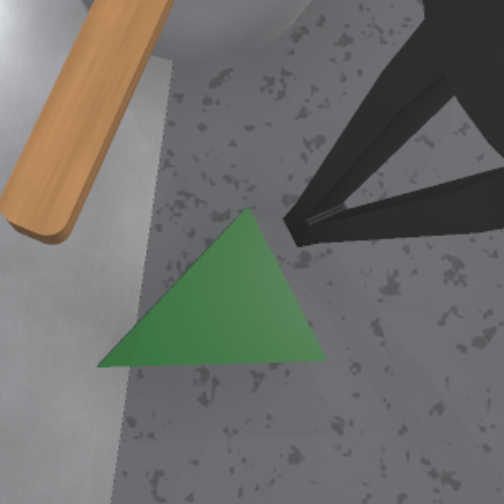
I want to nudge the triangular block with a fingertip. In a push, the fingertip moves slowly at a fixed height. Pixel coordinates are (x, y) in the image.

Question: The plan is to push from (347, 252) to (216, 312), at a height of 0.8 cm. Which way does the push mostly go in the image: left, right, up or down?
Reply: left

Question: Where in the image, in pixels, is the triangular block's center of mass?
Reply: (216, 311)

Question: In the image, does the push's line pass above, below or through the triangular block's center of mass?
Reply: Through it

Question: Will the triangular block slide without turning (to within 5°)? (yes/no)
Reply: yes
